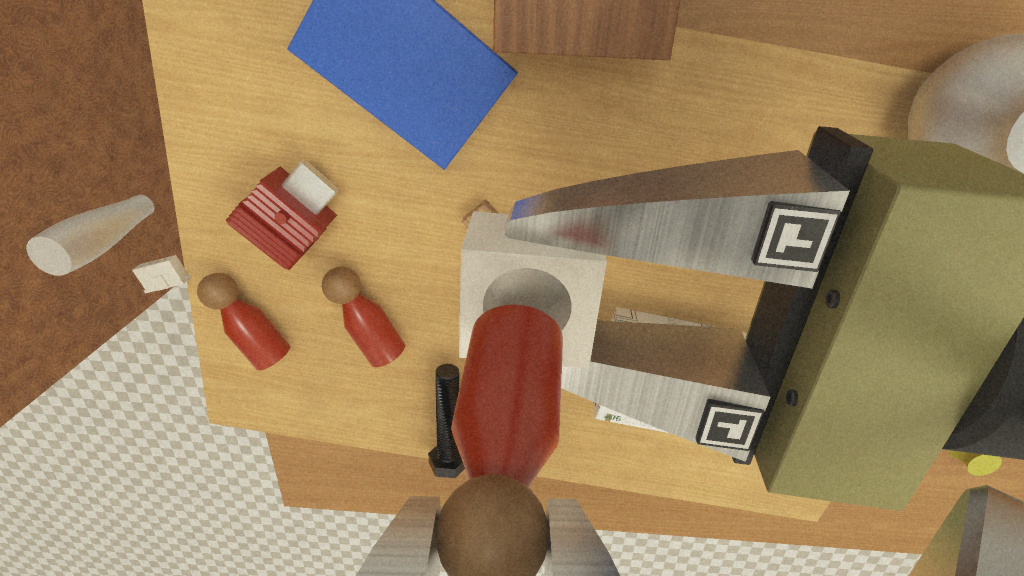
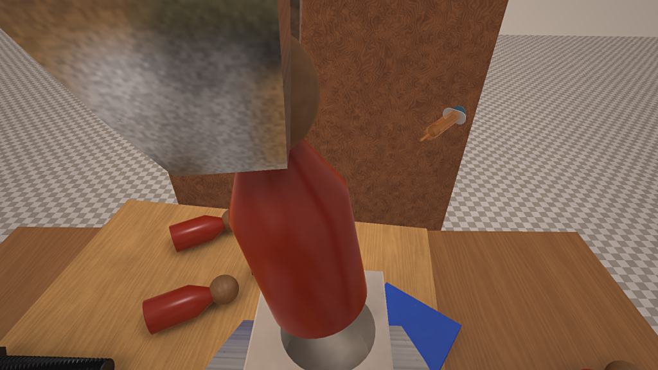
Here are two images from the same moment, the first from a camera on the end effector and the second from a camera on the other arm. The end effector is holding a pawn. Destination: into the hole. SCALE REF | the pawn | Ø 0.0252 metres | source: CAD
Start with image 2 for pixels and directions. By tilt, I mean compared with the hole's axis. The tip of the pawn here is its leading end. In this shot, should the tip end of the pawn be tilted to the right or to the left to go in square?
It should be tilted to the left.

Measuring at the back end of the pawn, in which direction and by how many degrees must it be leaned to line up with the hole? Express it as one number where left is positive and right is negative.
-11°

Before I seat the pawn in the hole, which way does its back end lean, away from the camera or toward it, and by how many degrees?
Away from the camera, by 2 degrees.

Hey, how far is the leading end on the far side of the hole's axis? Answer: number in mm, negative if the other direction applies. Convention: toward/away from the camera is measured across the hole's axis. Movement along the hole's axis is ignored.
+2.2

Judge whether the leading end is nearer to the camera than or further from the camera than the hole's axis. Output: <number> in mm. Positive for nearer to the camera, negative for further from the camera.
-2.2

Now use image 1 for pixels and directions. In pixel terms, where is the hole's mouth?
(527, 307)

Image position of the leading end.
(517, 337)

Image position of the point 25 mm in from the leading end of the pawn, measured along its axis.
(508, 411)

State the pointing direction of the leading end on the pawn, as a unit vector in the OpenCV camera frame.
[0.10, -0.65, 0.75]

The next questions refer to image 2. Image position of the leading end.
(318, 293)

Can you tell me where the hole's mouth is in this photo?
(328, 326)

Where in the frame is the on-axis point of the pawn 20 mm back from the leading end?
(301, 239)

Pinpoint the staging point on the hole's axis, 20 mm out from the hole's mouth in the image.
(329, 281)

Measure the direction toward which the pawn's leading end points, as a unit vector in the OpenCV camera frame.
[0.18, 0.79, 0.58]

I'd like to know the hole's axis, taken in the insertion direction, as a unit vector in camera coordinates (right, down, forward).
[-0.01, 0.78, 0.62]

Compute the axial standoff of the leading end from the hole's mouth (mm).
11.8 mm

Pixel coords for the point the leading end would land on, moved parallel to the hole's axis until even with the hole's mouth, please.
(319, 318)

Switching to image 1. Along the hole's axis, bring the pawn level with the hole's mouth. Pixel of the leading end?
(519, 314)
